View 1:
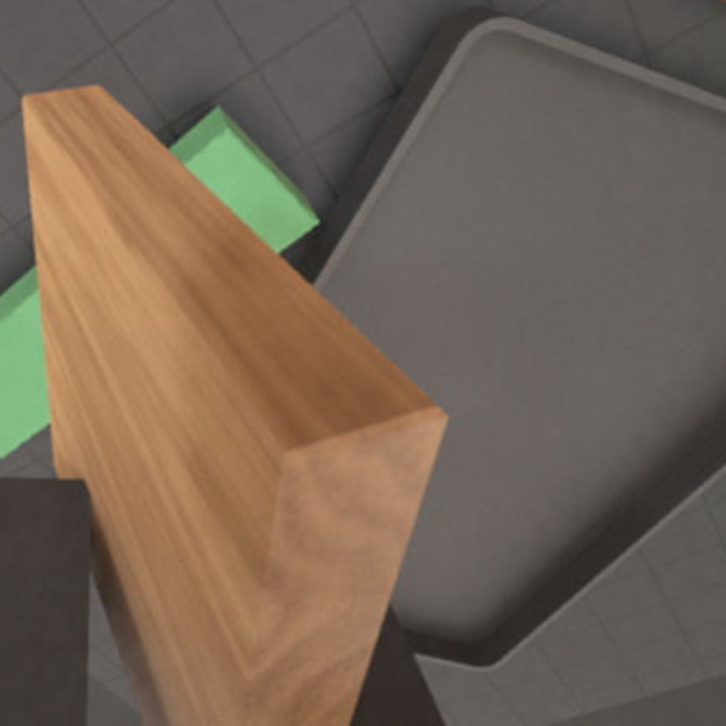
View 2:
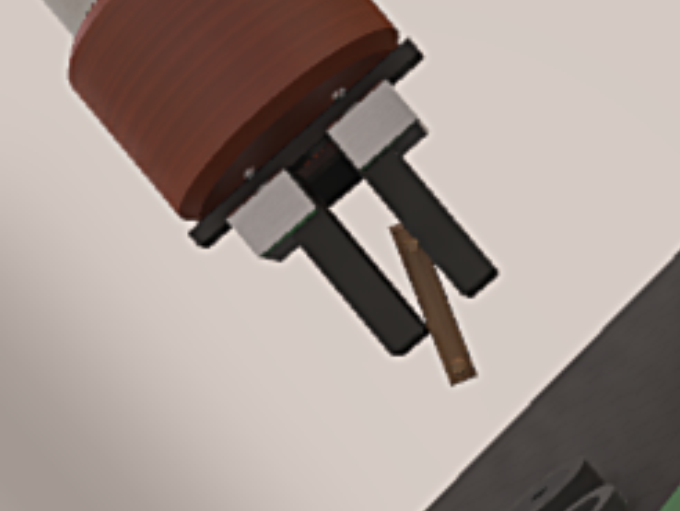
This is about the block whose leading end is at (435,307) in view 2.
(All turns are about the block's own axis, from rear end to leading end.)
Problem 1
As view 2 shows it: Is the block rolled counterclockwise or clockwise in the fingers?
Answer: Clockwise
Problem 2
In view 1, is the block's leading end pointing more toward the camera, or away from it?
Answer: Away
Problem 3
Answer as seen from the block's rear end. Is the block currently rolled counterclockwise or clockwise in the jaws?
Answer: Counterclockwise
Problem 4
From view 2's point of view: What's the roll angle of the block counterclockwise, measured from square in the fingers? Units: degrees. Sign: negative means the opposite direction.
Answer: -19
